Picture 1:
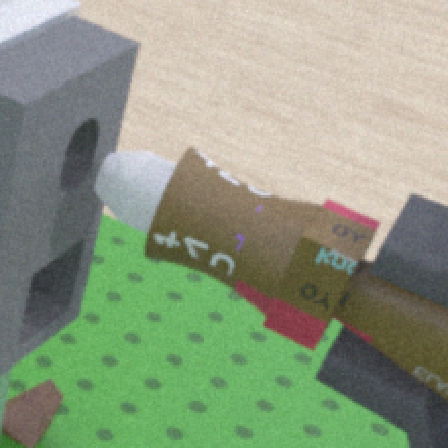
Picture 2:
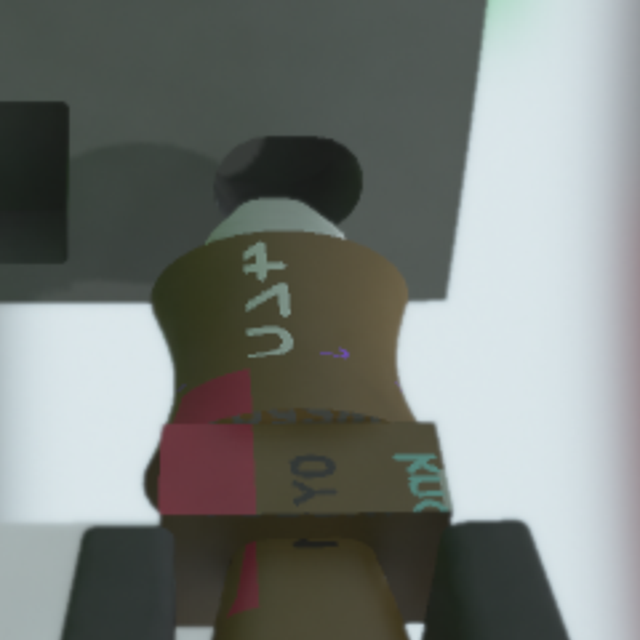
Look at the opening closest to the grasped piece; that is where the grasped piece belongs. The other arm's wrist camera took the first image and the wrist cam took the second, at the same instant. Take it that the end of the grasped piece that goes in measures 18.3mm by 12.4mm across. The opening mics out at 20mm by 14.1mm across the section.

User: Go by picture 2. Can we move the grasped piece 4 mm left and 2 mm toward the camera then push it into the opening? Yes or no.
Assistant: No. That move goes the wrong way. Tilt the grasped piece's back end 7° right and 6° toward the camera, pivoting on its tip. Twist it 3° clockwise, as seen from its back end. Move the grasped piece 4 mm right and 2 mm toward the camera. Then guide it straight in.
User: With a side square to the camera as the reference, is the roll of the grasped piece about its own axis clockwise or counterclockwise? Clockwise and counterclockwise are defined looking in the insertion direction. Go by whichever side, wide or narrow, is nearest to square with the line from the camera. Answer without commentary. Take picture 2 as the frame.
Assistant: clockwise
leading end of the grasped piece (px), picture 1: (103, 172)
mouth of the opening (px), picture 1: (79, 156)
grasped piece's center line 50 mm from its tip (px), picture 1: (309, 269)
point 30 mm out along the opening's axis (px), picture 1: (192, 211)
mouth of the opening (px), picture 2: (289, 185)
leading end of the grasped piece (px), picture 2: (273, 222)
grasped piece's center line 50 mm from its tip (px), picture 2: (297, 508)
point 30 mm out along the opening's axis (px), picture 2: (330, 297)
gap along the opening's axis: 5 mm
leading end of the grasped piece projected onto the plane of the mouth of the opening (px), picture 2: (267, 204)
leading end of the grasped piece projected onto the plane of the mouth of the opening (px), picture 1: (84, 162)
